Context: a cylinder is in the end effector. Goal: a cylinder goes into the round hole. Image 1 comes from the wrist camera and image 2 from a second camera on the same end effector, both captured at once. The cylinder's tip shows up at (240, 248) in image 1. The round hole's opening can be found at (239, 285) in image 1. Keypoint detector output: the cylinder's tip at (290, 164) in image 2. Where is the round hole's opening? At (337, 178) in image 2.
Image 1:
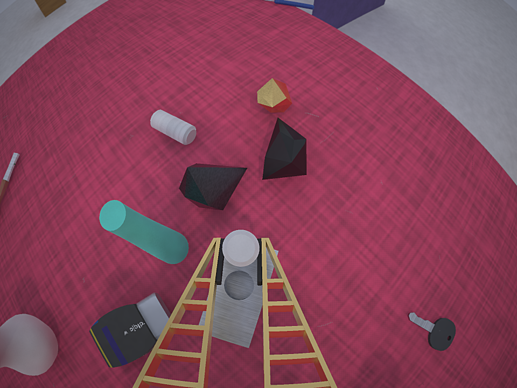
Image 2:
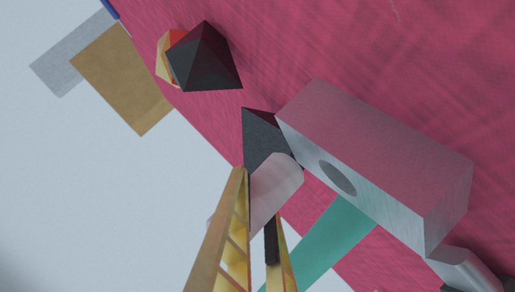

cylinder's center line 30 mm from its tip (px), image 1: (240, 248)
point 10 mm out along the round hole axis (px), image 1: (237, 285)
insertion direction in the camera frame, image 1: [0.00, 0.34, 0.94]
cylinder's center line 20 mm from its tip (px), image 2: (254, 203)
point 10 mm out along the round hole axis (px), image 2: (316, 199)
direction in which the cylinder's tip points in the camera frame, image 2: [0.67, -0.66, 0.34]
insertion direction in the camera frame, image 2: [0.71, -0.68, 0.18]
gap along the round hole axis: 4.9 mm
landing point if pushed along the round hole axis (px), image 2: (299, 155)
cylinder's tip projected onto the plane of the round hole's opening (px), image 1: (241, 249)
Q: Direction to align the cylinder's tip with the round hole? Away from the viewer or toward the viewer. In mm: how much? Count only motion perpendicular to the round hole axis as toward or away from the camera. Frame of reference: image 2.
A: toward, 14.6 mm
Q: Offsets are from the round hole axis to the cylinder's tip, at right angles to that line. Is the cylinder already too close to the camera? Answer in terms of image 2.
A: No
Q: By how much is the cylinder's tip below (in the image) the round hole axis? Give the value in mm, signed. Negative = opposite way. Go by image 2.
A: -14.8
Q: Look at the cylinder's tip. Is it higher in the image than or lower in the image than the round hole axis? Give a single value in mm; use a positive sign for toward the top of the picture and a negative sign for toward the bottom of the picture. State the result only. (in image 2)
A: 14.8
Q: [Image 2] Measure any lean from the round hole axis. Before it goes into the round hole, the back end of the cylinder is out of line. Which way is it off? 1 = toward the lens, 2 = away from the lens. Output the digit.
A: 1
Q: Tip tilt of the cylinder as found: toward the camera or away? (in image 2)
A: As found, the tip is tilted 9° away from the camera.
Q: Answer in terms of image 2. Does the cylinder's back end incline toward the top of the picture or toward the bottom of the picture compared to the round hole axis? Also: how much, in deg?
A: down, 3°
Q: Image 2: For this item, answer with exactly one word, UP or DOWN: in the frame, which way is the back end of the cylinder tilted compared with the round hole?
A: DOWN
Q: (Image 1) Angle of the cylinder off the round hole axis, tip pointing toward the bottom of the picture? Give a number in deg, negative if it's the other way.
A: -9
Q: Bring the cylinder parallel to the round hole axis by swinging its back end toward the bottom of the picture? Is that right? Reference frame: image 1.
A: no
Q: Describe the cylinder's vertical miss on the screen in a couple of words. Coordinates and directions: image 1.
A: Too far up
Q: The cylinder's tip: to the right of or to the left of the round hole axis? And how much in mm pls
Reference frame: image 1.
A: right, 1.1 mm
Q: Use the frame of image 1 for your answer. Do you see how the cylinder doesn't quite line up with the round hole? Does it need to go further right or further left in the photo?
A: It needs to go further left.
